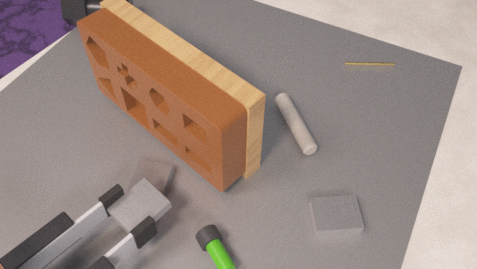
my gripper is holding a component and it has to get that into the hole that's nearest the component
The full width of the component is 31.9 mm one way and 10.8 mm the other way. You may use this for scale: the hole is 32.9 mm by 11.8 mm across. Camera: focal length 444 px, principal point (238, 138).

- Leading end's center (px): (158, 191)
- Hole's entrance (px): (198, 160)
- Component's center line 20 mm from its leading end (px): (140, 207)
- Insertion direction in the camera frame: [0.69, -0.57, 0.45]
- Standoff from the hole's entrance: 45 mm
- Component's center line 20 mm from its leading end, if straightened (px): (139, 206)
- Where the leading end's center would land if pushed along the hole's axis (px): (198, 159)
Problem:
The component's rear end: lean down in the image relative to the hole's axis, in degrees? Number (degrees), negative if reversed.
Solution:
2
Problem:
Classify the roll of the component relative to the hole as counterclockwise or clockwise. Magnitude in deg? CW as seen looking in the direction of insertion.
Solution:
4° clockwise
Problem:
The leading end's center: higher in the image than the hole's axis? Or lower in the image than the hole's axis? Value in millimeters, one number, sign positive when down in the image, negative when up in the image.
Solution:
-1
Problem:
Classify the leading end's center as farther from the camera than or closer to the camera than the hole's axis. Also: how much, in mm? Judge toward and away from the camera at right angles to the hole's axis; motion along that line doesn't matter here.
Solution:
Can't tell exactly from this view: somewhere between 4 mm closer and 7 mm farther. I'd look again from closer, or from another side.
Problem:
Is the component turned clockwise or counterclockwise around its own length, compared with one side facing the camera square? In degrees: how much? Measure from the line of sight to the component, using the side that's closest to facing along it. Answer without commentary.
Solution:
24° counterclockwise
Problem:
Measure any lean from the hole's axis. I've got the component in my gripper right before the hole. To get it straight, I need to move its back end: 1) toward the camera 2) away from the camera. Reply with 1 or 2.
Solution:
1
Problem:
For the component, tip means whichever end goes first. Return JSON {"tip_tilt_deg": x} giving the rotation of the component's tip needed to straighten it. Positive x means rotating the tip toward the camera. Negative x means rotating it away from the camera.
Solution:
{"tip_tilt_deg": -5}
